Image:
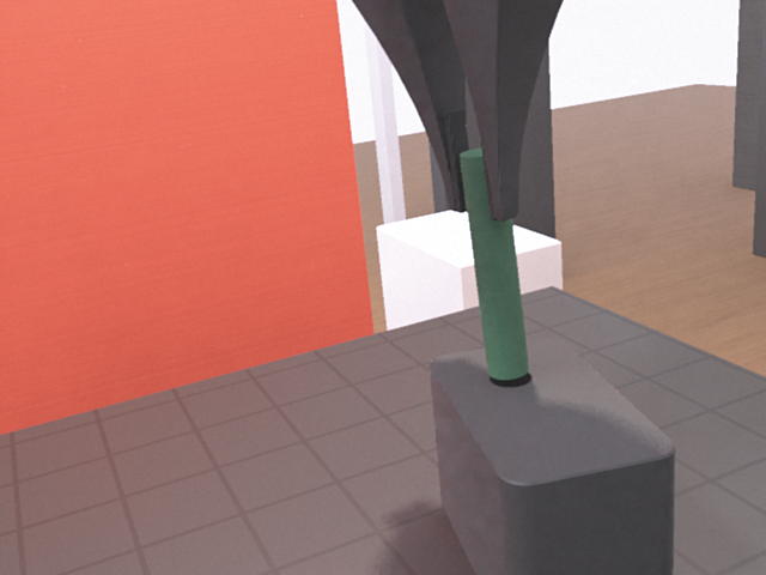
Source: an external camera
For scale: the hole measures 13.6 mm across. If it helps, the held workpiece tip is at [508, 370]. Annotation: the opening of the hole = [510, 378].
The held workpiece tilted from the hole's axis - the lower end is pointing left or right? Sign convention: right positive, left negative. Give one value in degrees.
3

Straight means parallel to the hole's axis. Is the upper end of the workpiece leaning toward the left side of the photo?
Yes

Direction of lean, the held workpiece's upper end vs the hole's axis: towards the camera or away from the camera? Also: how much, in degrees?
towards, 1°

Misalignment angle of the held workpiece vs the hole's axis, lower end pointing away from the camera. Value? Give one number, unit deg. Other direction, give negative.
1
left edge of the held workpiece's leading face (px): [487, 372]
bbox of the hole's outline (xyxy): [489, 369, 532, 387]
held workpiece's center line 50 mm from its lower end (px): [490, 221]
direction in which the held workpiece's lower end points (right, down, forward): [0.16, 0.93, 0.33]
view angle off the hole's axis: 64°
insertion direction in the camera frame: [0.10, 0.94, 0.32]
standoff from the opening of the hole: 2 mm
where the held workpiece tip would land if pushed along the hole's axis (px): [508, 377]
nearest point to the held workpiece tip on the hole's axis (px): [510, 371]
